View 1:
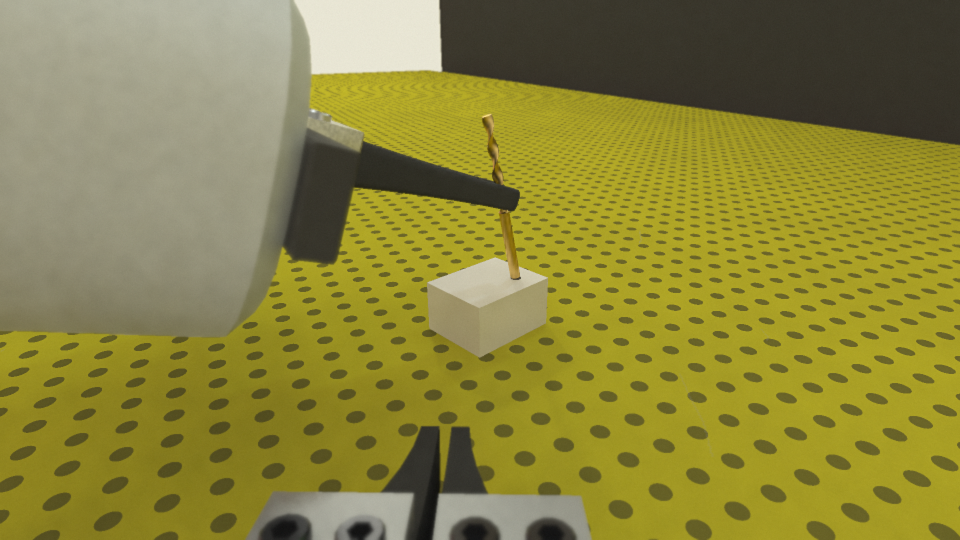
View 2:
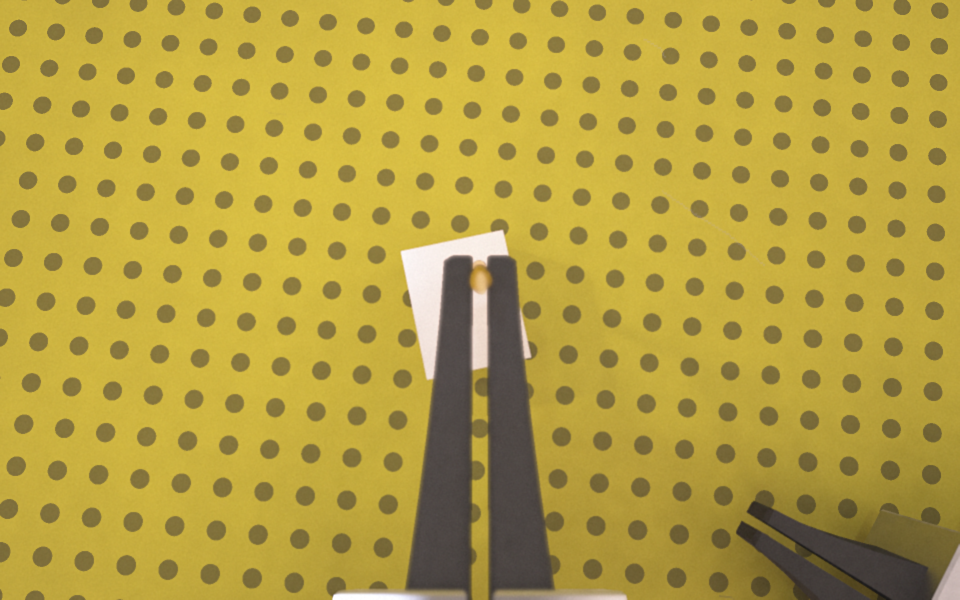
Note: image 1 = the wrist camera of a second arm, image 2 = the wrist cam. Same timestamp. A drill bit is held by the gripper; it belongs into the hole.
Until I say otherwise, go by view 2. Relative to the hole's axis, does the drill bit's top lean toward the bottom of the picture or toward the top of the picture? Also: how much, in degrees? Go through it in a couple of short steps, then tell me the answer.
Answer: Leading end at (479, 267)
50 mm back along its center line: (481, 282)
If it were straight, that would be at (480, 209)
The difference has a component of 71.7 px toward the bottom of the picture
At about 7.04 px/mm, that's 71.7 / 7.04 = 10.2 mm
Its top leans asin(10.2 / 50) = 12° that way, so its leading end points toward the top of the picture
So: 12° down
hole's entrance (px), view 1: (515, 277)
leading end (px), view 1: (515, 276)
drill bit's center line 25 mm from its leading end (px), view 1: (502, 203)
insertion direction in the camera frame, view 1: [0.01, 0.92, 0.40]
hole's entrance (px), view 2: (479, 267)
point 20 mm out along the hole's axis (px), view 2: (479, 250)
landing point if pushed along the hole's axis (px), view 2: (479, 267)
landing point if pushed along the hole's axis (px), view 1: (515, 277)
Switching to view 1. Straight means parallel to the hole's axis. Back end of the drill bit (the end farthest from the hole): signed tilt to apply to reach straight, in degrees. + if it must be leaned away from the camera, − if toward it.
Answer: 7°
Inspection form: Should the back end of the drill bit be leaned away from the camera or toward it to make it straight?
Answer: The back end should be leaned 7° away from the camera.
